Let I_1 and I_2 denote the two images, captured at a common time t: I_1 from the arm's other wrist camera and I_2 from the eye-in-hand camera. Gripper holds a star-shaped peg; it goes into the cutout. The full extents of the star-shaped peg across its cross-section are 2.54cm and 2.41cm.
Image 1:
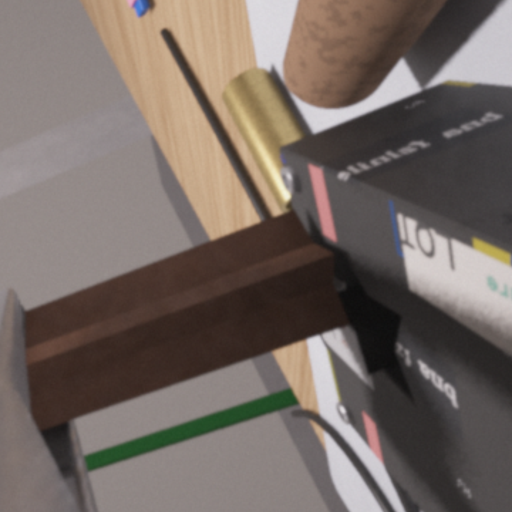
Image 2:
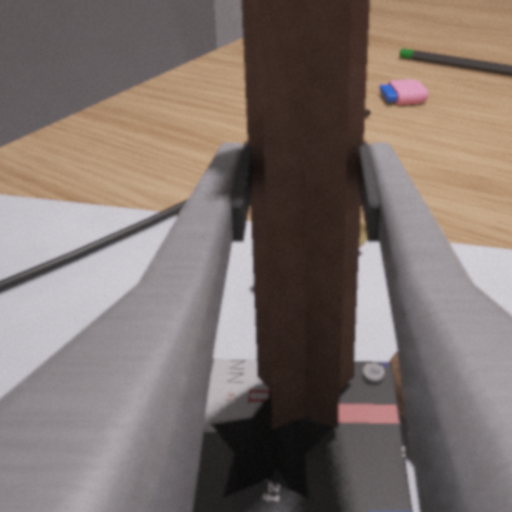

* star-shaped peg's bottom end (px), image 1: (316,269)
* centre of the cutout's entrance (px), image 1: (367,327)
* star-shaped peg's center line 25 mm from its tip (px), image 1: (197,312)
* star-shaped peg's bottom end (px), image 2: (305,390)
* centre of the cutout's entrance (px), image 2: (270,442)
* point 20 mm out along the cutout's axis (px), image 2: (268,380)
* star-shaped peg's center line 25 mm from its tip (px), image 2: (305,313)
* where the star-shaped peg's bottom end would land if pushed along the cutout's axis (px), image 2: (305,396)
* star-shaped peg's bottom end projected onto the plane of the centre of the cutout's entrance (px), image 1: (326,266)
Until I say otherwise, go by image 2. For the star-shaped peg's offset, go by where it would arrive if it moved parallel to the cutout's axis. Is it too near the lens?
No
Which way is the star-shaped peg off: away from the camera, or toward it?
away
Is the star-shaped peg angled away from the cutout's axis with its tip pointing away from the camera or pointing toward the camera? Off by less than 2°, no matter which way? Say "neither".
neither
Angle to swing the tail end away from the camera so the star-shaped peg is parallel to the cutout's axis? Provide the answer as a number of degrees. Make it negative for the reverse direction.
0.0
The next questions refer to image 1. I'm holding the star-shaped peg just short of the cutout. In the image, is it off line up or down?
up
